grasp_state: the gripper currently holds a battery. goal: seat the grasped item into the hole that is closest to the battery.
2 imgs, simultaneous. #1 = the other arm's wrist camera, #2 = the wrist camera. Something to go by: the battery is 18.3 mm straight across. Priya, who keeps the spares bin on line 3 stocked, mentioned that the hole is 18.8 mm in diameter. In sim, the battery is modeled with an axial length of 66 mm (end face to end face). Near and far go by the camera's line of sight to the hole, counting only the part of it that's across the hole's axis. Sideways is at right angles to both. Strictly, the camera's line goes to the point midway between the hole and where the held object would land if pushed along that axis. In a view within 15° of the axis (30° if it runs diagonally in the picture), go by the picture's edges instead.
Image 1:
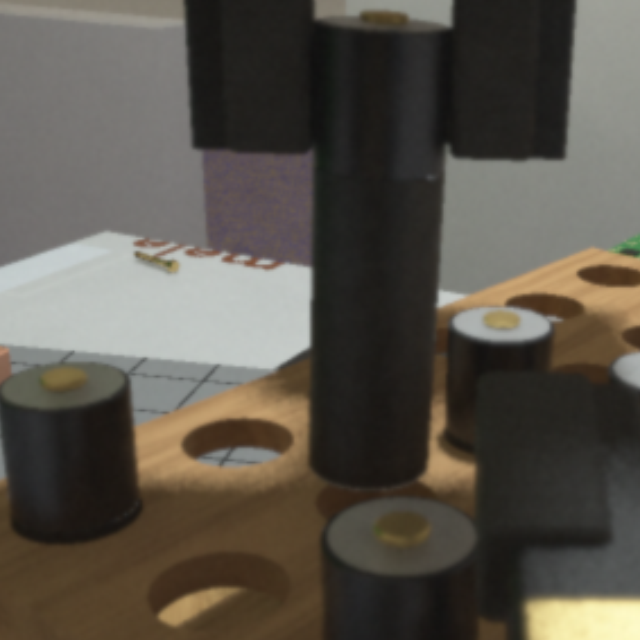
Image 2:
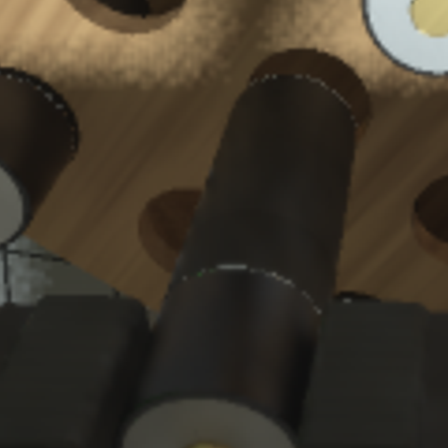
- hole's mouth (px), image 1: [377, 500]
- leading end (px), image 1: [368, 464]
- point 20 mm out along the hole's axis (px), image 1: [377, 382]
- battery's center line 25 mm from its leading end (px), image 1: [374, 309]
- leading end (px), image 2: [293, 130]
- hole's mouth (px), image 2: [308, 106]
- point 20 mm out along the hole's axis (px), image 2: [288, 175]
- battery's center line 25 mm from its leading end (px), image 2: [269, 227]
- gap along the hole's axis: 6.7 mm
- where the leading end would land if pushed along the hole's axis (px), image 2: [300, 109]
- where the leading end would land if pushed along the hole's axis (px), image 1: [368, 502]
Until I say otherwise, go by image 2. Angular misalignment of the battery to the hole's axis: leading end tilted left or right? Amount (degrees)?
2° left
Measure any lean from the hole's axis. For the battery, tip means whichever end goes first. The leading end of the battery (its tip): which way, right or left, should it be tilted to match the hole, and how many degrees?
Right, 2°
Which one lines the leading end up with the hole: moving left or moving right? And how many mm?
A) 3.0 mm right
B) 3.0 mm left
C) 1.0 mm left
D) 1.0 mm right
D
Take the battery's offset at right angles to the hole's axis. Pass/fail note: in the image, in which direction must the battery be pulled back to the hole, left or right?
Right
